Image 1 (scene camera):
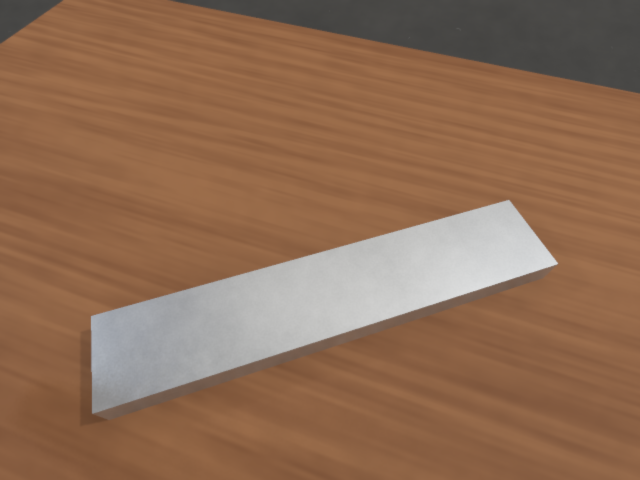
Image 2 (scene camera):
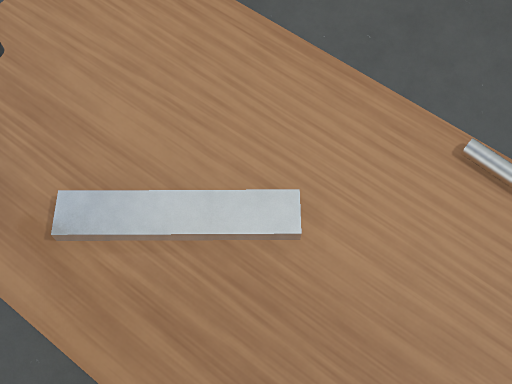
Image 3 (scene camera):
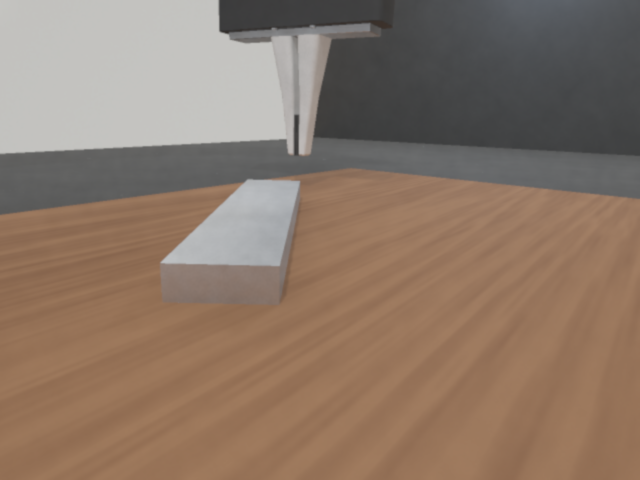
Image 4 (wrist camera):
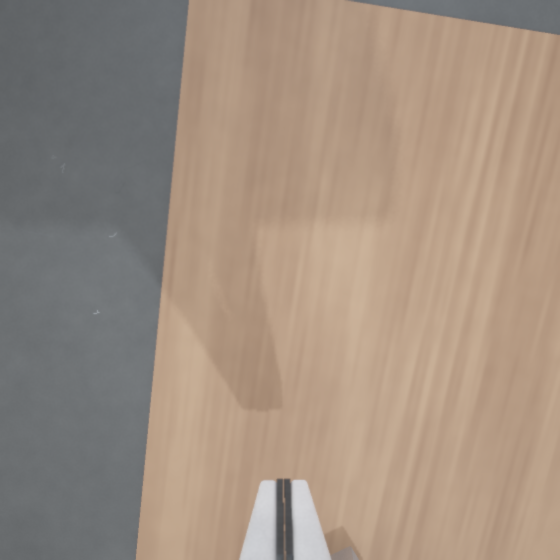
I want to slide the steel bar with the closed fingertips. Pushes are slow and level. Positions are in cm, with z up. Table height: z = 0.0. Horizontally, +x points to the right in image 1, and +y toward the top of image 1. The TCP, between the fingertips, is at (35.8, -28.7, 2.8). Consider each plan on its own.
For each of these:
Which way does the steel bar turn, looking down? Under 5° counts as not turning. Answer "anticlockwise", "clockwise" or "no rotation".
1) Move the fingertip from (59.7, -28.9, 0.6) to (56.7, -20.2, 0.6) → anticlockwise
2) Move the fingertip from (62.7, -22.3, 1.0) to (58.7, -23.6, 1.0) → no rotation
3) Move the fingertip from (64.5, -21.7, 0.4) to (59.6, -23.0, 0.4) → no rotation
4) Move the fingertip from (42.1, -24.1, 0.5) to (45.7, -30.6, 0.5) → anticlockwise
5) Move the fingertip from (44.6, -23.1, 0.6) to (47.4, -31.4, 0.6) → anticlockwise
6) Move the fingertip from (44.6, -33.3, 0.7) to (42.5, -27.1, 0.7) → clockwise
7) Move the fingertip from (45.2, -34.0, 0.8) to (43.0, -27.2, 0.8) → clockwise
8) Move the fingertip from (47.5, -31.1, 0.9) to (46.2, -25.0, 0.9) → clockwise
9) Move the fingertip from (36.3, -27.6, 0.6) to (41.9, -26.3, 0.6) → no rotation
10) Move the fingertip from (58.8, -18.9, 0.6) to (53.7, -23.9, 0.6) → clockwise
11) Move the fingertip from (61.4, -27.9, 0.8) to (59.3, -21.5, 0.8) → anticlockwise
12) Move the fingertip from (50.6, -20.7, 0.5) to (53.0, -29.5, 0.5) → clockwise
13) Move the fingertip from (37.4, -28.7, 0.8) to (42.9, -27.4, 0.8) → no rotation
